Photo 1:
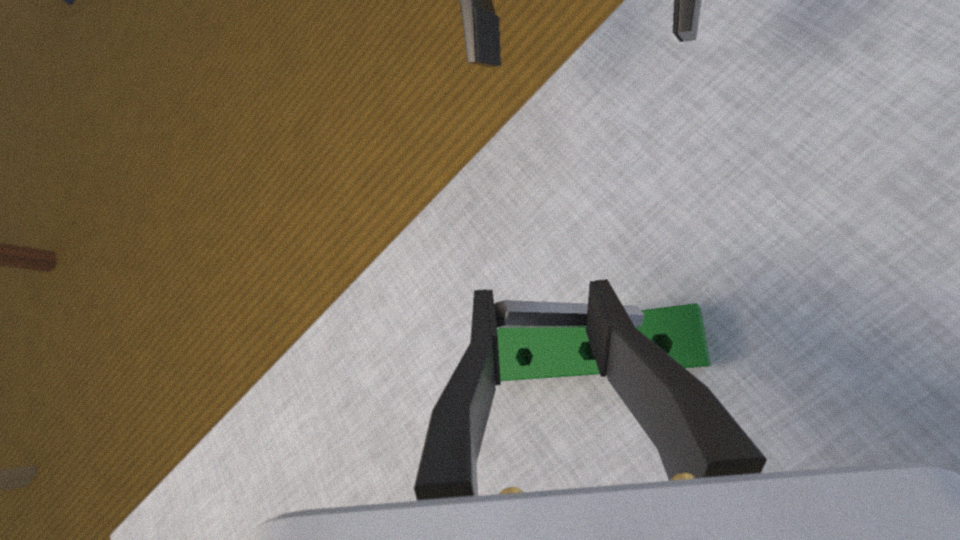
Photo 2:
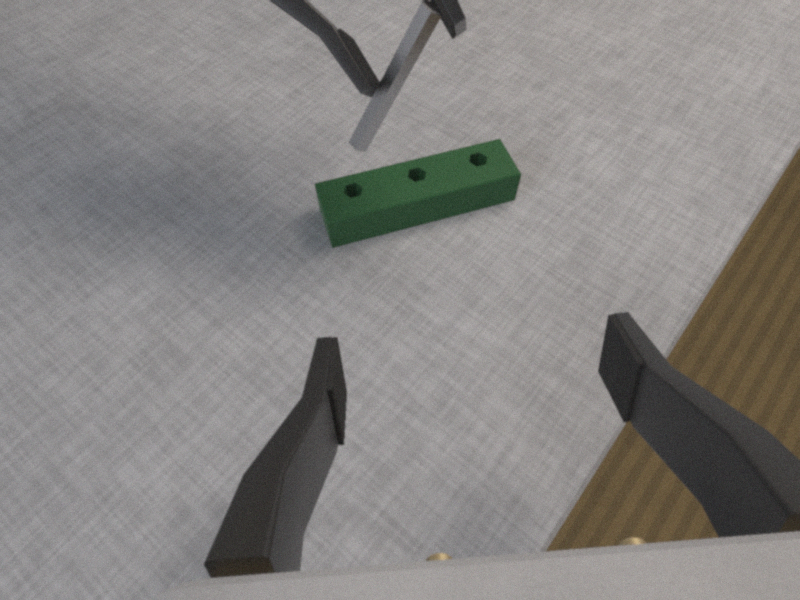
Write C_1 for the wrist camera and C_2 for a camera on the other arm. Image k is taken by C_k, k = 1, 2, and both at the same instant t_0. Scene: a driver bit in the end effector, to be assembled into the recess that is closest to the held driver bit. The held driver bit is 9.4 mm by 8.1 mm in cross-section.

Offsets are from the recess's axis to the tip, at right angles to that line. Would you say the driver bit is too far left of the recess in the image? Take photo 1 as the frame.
Yes

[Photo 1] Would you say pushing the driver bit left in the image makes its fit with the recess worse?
Yes

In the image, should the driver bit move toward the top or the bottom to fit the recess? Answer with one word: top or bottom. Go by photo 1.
bottom

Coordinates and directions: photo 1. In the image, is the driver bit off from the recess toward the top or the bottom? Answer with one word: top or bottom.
top

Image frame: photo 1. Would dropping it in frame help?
Yes

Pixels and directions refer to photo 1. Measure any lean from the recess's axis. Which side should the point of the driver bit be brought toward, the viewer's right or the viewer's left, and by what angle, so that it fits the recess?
The viewer's left, 30°

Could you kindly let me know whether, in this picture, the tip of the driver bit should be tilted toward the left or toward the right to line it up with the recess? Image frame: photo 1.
The tip should be tilted toward the left.

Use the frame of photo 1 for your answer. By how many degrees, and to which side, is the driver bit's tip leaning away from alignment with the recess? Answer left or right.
30 degrees, right

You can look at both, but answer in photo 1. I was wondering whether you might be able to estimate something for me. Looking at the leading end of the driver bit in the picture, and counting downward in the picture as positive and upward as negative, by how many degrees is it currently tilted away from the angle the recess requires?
-2°

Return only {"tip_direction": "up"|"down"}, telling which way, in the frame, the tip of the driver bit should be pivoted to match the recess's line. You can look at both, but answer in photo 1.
{"tip_direction": "down"}
